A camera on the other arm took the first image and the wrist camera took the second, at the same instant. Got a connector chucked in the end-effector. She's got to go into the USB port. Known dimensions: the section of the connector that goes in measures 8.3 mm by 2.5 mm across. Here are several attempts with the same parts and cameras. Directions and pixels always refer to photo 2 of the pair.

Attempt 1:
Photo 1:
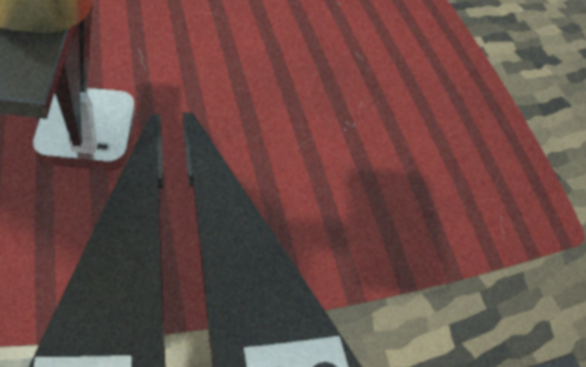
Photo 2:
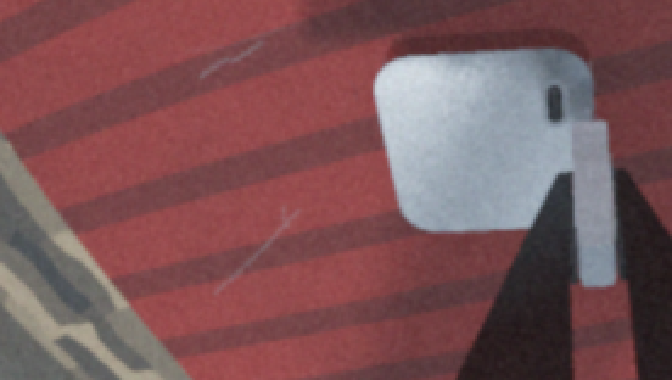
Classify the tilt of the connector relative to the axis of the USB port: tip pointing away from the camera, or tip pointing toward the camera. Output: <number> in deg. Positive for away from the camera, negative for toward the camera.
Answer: 1
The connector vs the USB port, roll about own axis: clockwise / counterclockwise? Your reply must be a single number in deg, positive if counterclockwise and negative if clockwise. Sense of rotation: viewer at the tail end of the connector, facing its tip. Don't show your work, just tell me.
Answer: 0
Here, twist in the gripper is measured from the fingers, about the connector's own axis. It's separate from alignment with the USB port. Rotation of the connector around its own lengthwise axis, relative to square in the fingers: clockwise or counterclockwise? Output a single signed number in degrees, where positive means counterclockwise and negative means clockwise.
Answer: -1
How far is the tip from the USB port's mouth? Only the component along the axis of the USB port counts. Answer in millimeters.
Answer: 0.2 mm

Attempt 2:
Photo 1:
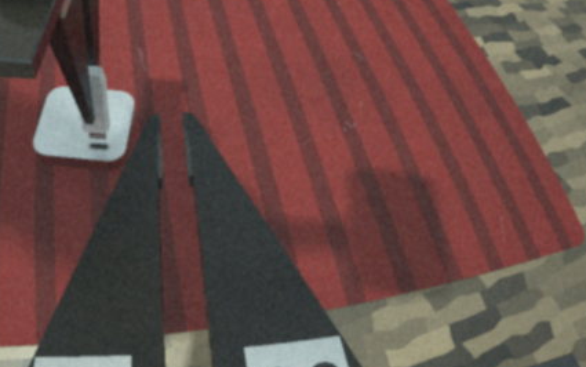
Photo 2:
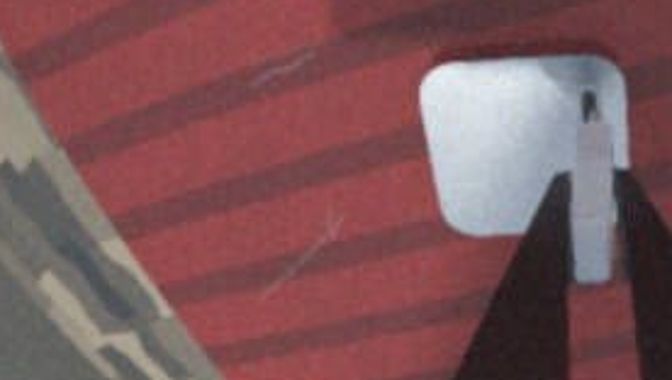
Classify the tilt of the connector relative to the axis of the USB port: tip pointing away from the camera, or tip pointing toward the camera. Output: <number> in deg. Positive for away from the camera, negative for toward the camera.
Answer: 0
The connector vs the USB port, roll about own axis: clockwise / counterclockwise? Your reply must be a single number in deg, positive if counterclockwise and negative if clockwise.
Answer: 0
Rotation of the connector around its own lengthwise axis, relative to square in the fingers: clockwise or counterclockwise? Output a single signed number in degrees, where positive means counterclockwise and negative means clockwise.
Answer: 0
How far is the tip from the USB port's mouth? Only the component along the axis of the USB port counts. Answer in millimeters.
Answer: 8.7 mm

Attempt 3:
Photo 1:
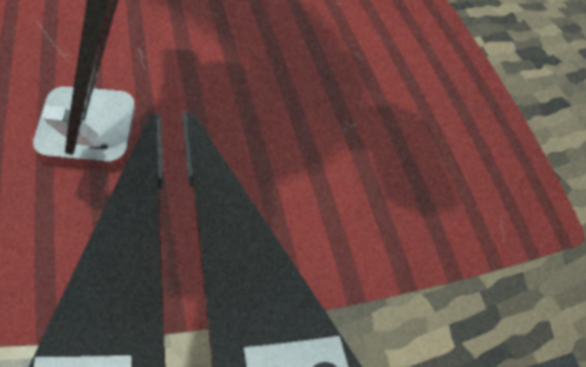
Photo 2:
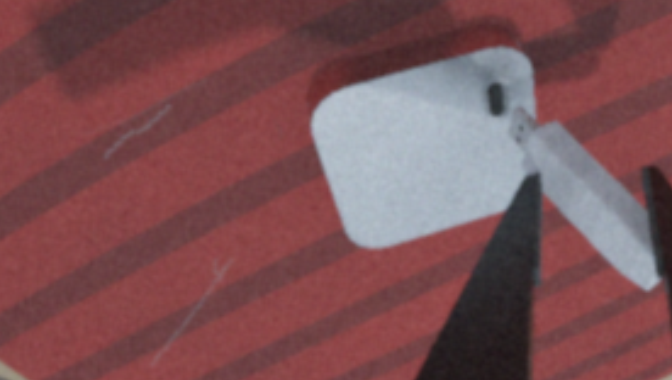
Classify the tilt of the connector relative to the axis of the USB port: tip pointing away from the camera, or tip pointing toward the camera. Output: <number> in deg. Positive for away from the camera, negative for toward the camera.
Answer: -19
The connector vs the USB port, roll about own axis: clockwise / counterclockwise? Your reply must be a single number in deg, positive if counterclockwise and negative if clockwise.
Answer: -8
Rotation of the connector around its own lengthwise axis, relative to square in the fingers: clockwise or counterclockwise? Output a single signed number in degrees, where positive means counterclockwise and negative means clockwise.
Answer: -19
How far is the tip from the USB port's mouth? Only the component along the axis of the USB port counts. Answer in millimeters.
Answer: 4.5 mm

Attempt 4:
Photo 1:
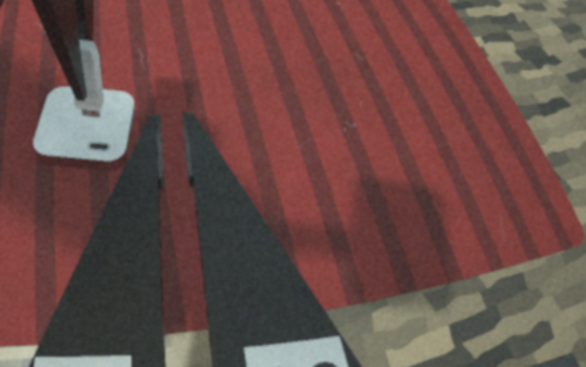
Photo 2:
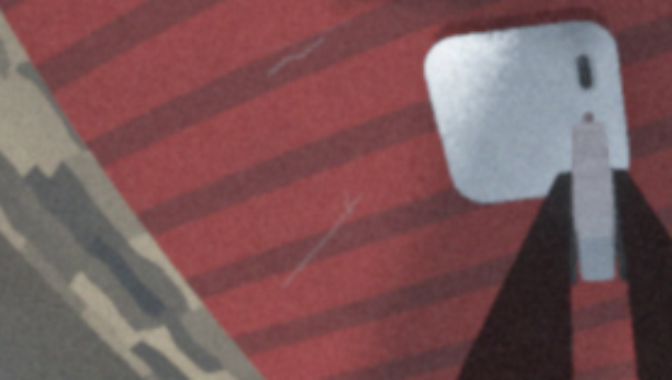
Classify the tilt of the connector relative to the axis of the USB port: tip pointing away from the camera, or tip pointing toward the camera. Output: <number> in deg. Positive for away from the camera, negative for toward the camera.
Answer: 0
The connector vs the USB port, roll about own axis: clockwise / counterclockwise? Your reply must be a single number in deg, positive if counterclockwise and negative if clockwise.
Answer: -4
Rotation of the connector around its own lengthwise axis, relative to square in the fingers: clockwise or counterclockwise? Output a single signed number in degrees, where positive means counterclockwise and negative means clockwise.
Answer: 0
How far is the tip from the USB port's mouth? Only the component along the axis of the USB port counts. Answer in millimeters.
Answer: 22.6 mm

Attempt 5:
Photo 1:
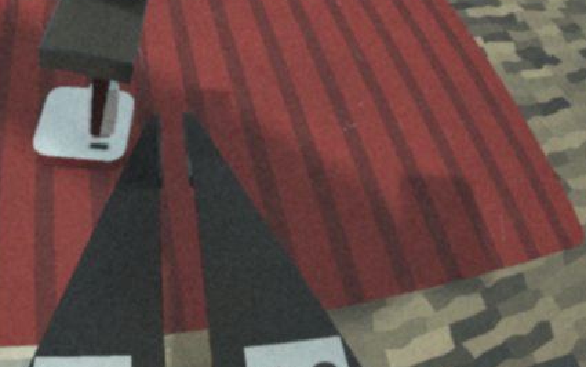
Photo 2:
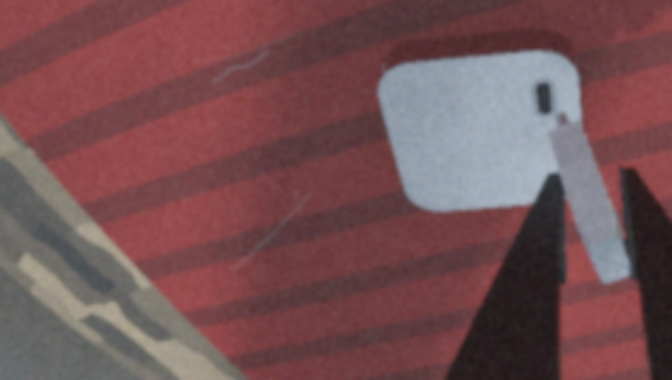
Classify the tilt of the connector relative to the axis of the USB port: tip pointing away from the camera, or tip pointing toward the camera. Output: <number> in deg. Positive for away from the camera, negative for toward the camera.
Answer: 9
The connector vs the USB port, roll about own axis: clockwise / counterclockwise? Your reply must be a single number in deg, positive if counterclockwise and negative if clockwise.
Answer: 13
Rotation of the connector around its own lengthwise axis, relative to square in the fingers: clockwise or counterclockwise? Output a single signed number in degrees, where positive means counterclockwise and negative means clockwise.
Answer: 14
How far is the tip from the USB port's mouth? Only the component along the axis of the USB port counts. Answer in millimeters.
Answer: 13.5 mm
